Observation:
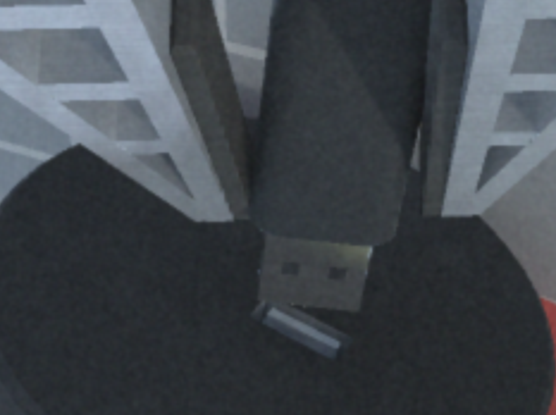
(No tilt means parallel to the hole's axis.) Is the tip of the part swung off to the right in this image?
Yes.
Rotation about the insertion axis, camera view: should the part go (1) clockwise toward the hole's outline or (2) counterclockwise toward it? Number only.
1
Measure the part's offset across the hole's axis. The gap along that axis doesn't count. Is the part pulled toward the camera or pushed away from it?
pulled
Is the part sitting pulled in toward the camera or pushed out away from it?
Pulled in toward the camera, 1.9 mm.
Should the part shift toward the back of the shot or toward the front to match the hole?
Toward the back
